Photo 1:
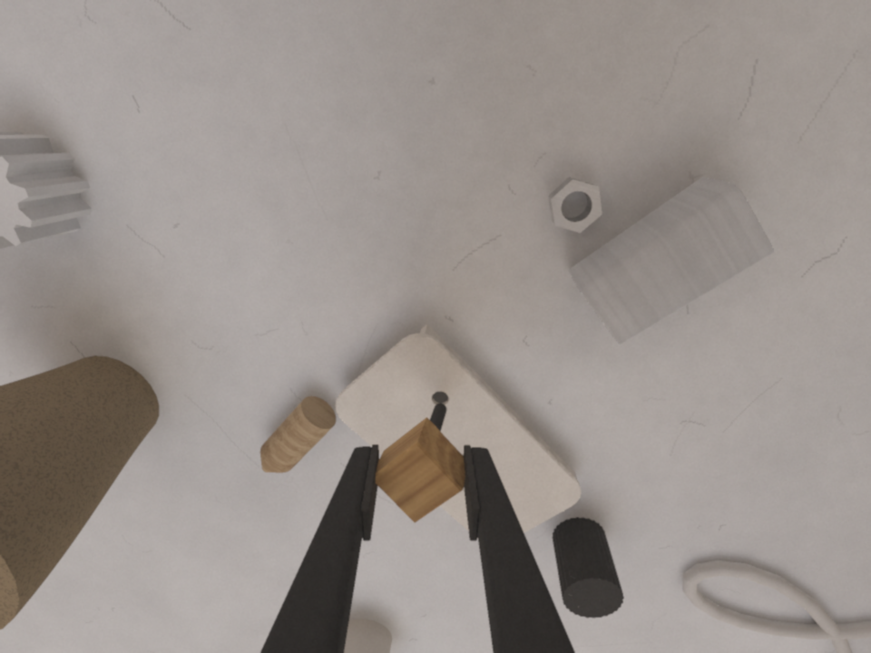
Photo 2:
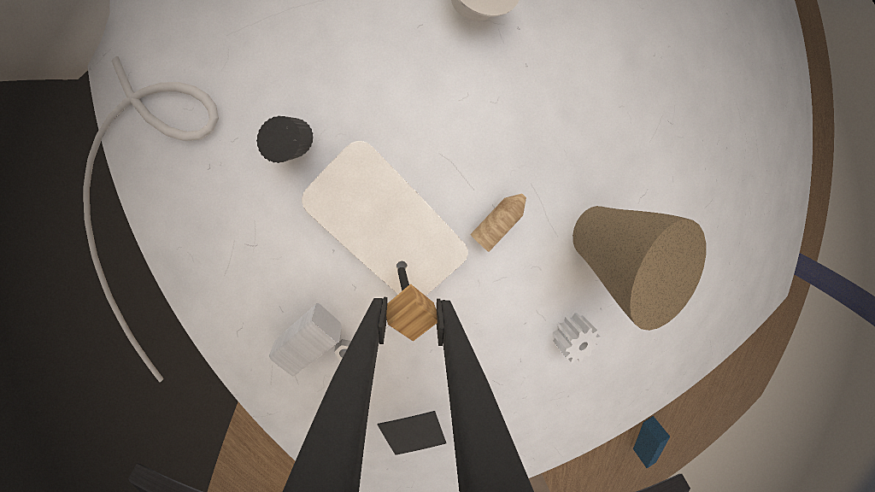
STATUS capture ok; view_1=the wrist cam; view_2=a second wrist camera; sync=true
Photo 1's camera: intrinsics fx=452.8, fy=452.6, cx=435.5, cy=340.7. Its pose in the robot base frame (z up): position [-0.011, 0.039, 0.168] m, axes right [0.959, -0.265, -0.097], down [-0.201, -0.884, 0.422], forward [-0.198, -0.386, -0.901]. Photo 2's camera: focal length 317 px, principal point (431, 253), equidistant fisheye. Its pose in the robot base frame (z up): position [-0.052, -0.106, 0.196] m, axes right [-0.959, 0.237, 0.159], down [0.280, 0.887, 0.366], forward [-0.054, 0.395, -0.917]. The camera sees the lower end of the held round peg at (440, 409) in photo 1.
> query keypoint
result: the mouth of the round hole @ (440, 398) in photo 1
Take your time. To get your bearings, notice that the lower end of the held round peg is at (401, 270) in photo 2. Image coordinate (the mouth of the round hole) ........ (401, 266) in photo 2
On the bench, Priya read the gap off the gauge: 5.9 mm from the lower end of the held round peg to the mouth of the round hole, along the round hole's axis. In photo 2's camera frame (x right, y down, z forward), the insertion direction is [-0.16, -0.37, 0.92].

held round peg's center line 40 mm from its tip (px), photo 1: (416, 481)
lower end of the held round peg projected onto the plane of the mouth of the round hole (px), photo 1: (442, 399)
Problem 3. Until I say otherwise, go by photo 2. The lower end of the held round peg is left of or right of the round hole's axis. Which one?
left
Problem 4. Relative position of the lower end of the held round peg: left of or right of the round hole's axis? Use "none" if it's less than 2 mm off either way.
none
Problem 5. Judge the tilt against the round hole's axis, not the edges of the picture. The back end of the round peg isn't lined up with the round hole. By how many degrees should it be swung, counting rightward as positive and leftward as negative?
-2°
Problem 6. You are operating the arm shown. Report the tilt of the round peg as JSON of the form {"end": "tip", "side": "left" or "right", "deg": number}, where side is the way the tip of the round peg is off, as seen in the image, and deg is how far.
{"end": "tip", "side": "left", "deg": 2}
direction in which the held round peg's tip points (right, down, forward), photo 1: [0.15, -0.29, 0.95]
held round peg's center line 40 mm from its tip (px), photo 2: (413, 321)
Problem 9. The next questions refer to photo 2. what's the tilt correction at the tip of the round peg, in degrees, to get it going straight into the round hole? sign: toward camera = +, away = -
-8°
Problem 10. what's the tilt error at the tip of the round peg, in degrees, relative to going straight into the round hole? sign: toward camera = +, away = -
+8°
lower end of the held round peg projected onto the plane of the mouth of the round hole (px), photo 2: (400, 265)
